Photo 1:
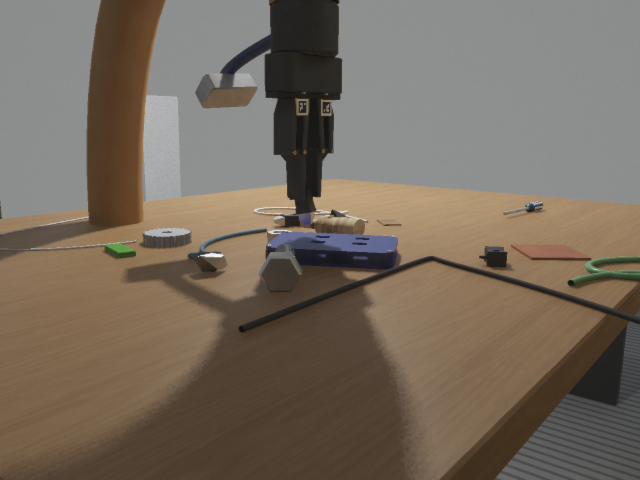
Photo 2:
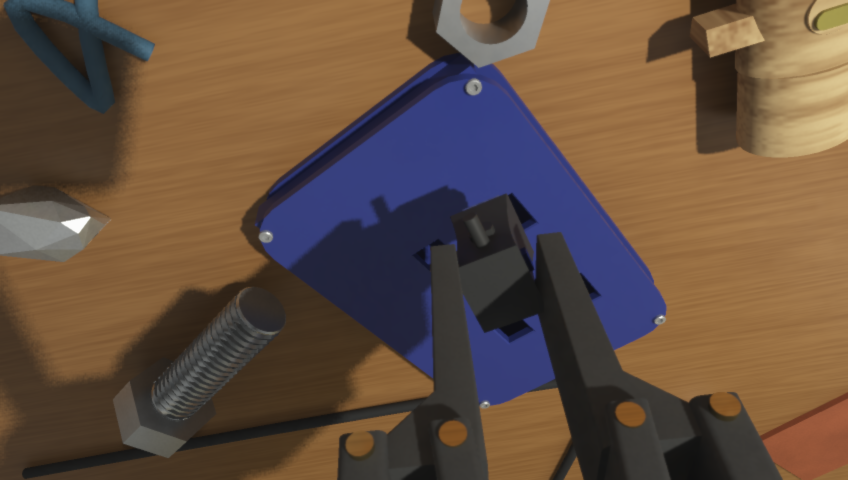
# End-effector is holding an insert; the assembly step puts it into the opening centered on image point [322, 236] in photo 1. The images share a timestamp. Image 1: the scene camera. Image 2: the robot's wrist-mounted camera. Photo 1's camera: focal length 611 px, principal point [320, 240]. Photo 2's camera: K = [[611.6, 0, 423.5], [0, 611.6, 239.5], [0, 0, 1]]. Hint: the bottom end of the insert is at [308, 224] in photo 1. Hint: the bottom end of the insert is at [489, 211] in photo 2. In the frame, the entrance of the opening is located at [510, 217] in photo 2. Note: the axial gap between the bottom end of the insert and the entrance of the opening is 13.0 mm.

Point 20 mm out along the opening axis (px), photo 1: [322, 218]
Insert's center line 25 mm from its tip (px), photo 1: [304, 201]
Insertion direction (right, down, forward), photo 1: [-0.01, 0.98, 0.20]
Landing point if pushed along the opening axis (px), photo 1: [308, 236]

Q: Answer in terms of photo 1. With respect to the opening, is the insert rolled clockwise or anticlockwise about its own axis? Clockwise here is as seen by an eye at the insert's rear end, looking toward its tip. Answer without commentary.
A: Clockwise

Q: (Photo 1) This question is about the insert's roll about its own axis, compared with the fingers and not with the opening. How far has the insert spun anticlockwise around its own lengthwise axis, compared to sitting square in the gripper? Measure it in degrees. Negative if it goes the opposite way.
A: 20
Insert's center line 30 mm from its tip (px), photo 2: [497, 270]
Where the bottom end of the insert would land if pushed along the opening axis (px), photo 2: [483, 184]
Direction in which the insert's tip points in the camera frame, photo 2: [0.03, -0.50, 0.86]

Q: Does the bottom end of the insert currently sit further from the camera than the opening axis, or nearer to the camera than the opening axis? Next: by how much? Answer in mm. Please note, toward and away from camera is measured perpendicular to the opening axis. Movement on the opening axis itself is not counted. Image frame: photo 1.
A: Further, 4 mm

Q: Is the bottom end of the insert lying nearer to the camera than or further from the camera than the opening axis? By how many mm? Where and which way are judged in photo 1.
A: Further, 4 mm

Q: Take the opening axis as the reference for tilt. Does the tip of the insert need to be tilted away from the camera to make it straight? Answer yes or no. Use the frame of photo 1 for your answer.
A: yes

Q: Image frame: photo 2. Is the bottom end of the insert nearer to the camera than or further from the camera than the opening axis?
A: Nearer

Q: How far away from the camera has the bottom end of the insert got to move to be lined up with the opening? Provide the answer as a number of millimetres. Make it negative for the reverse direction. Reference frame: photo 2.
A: 15
